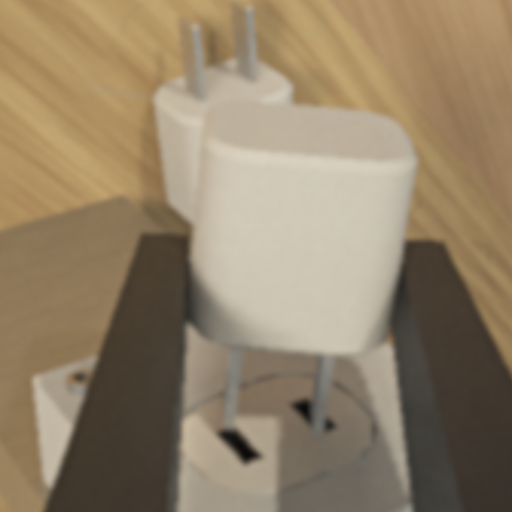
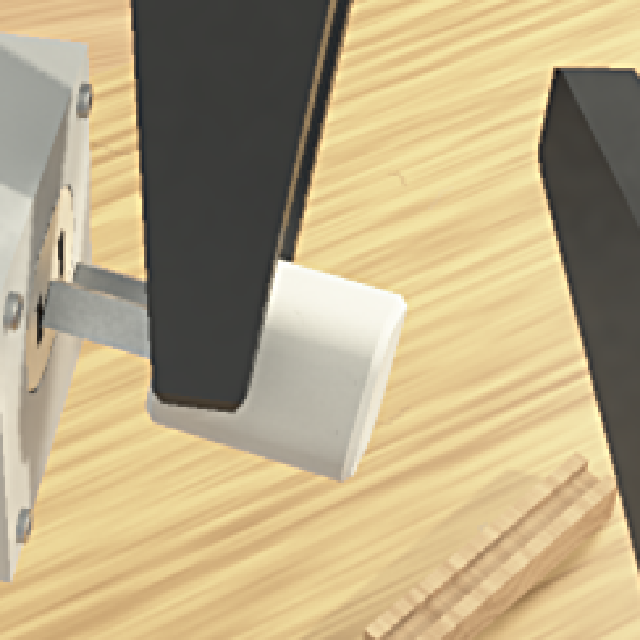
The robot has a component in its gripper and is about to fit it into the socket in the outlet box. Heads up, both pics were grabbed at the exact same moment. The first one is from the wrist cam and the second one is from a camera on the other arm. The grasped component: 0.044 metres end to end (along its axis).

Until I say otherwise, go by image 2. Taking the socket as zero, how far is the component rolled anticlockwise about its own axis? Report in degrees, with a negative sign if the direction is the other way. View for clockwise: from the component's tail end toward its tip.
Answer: -32

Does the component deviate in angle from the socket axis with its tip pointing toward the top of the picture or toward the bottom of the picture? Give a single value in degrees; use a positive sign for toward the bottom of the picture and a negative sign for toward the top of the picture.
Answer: -8

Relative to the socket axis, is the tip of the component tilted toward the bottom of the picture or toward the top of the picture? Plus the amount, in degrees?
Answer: 8 degrees up

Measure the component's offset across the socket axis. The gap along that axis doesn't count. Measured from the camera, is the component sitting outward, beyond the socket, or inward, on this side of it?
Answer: Outward

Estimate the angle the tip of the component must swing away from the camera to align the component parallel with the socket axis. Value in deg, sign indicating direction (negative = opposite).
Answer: -3

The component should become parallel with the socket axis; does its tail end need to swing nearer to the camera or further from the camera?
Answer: further
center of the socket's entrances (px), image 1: x=276, y=430
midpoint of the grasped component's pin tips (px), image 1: x=272, y=422
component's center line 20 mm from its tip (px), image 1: x=288, y=298
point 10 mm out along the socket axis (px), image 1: x=278, y=374
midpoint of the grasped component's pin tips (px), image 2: x=59, y=291
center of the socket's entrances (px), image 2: x=50, y=287
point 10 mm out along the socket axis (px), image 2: x=124, y=298
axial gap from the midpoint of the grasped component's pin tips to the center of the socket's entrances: 1 mm
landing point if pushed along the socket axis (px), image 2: x=51, y=290
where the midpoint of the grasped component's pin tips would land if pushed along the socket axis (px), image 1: x=272, y=427

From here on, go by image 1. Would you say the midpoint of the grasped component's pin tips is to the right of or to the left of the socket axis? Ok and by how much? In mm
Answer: 1 mm left

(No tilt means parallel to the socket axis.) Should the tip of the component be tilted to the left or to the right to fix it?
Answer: The tip should be tilted to the right.
